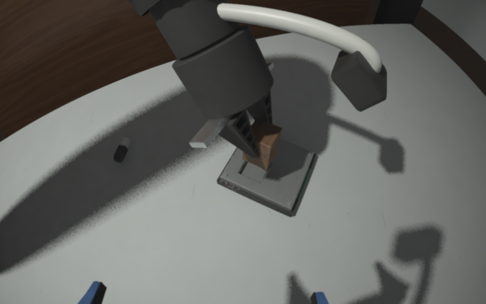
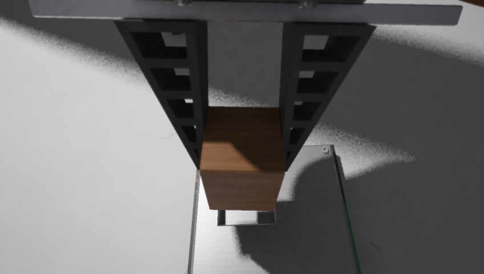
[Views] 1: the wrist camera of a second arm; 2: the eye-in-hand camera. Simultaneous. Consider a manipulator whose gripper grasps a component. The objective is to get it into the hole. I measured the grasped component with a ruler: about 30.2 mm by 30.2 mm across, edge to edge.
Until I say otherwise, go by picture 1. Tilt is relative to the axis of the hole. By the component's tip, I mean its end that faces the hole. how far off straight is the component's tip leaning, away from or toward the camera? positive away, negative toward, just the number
-6°
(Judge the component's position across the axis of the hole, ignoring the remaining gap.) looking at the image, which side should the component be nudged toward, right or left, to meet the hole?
left
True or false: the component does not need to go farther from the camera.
False
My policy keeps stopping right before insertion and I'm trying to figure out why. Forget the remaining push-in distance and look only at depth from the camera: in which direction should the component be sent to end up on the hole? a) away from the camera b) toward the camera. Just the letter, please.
a
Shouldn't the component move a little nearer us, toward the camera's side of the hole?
No
